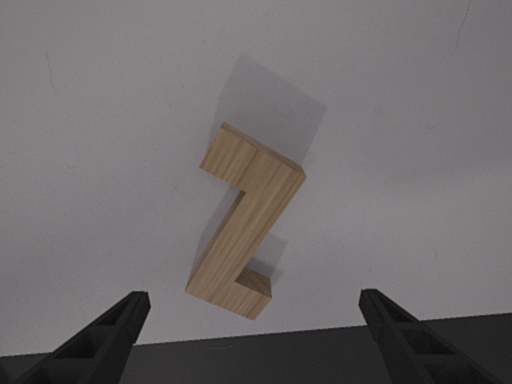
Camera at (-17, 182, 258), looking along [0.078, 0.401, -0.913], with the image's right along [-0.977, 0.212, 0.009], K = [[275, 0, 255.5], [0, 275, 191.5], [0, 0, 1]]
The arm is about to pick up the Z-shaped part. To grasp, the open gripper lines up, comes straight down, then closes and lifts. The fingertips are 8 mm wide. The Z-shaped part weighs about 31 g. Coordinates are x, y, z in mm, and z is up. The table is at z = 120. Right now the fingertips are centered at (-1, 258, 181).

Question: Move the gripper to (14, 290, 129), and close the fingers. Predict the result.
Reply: It's held firmly, and lifts cleanly.

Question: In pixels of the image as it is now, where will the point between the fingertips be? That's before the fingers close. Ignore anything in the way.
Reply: (241, 274)

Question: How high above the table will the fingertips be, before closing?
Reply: 9 mm
